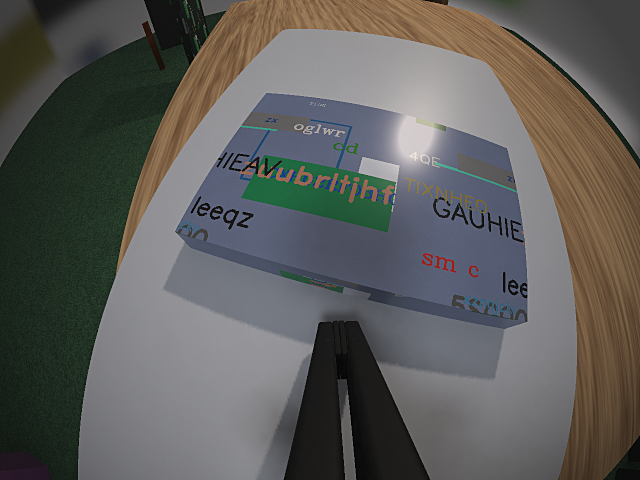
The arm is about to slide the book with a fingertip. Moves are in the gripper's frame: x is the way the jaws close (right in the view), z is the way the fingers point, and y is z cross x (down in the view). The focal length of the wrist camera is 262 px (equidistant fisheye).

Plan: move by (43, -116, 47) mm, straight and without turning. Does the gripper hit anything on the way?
Yes.
